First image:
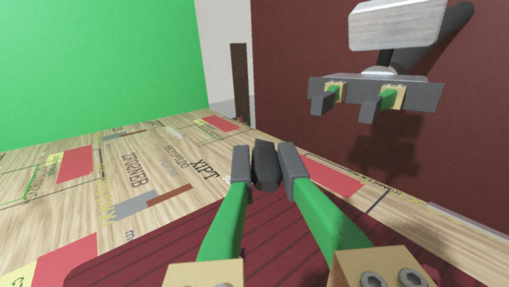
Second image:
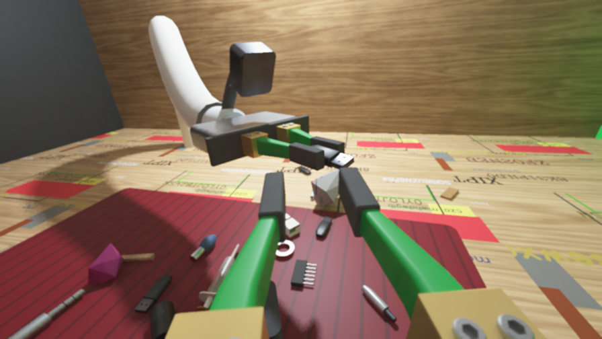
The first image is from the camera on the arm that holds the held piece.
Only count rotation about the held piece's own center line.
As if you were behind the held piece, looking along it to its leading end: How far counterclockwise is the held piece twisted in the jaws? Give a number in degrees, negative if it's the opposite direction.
-16.1
